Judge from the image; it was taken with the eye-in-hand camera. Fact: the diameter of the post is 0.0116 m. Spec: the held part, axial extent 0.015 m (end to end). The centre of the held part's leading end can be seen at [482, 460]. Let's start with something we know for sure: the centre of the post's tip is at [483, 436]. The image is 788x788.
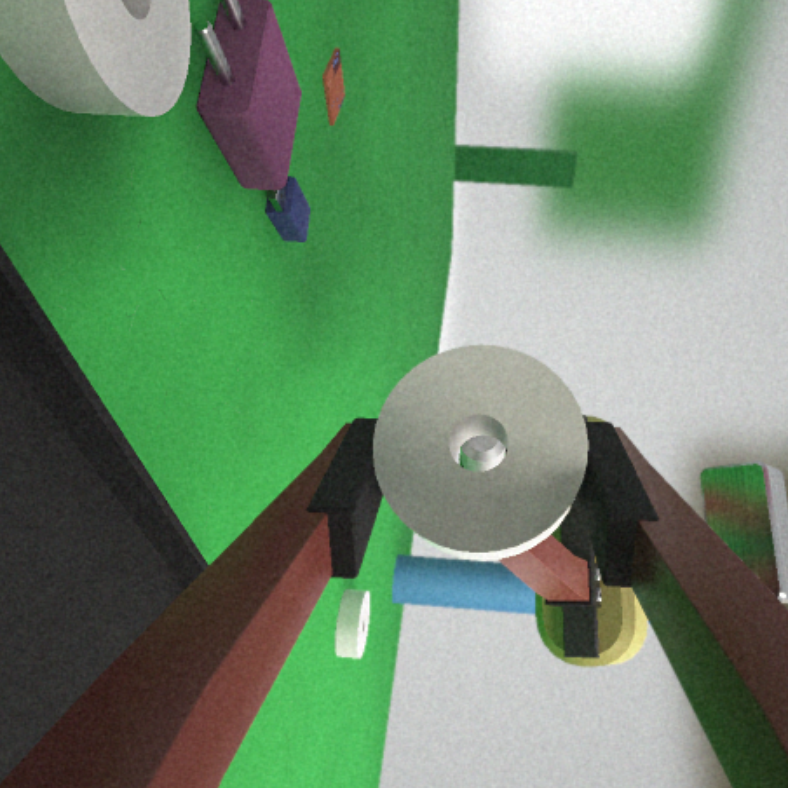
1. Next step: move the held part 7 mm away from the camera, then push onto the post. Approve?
Not yet. Swing the held part's back end 3° right, pivoting on its leading end. Then make that move, and guide it straight on.
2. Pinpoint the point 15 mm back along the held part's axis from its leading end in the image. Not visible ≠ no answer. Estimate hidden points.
[478, 443]
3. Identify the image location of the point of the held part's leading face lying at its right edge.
[580, 462]
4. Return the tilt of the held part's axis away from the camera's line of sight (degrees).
15°
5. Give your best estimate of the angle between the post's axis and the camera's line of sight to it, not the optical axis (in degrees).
18°
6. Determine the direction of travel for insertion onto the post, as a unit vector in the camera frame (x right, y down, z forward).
[0.04, 0.36, 0.93]
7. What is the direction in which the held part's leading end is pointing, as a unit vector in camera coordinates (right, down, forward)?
[0.11, 0.34, 0.93]
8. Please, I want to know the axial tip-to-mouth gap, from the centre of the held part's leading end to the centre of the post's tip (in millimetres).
3 mm
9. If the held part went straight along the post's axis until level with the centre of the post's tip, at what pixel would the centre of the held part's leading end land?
[482, 463]
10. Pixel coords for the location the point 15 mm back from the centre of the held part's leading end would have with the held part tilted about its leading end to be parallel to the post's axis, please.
[483, 441]
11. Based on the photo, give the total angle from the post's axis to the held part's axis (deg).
4°
